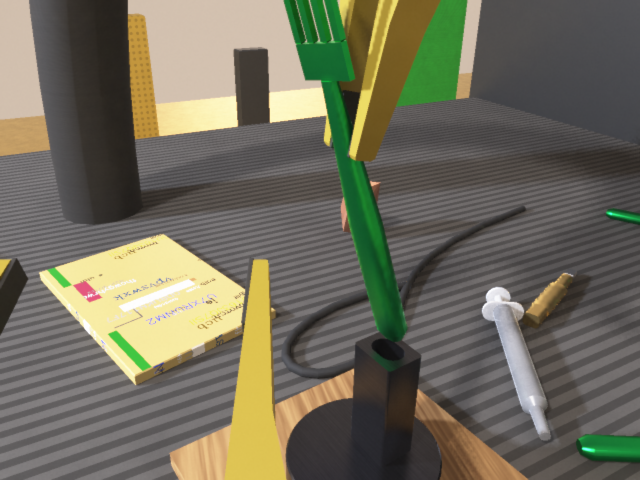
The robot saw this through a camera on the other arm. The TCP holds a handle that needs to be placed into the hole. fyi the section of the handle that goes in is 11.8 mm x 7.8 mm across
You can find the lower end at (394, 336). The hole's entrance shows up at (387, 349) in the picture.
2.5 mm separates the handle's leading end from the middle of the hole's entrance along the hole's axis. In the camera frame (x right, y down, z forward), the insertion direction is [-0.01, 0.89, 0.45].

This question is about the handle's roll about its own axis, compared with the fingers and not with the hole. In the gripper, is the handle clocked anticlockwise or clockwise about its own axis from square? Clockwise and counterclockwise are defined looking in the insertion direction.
anticlockwise
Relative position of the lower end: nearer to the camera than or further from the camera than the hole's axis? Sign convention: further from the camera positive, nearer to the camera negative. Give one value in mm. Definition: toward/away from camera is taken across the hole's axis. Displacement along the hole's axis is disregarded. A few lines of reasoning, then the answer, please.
Lower end at (394, 336), hole at (387, 349)
Gap along the axis ≈ 2.5 mm
Pushed straight in, it lands at (393, 342)
Its miss has a component of 7.9 px further from the camera
Scale that way ≈ 1.75 px/mm
Offset = 7.9 / 1.75 = 4.5 mm
Answer: 4.5
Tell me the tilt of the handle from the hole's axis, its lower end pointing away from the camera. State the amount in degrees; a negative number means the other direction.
6
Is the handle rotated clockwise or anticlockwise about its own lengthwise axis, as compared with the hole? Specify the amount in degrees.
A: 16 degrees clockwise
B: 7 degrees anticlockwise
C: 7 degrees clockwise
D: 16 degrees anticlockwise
B
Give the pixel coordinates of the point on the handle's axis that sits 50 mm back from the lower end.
(363, 213)
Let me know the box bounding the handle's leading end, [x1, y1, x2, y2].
[385, 330, 403, 342]
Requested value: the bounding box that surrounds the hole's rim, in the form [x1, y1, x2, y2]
[371, 338, 404, 360]
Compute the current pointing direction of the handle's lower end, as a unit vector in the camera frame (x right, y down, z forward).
[0.25, 0.84, 0.48]
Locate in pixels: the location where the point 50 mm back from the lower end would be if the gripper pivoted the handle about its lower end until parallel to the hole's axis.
(405, 205)
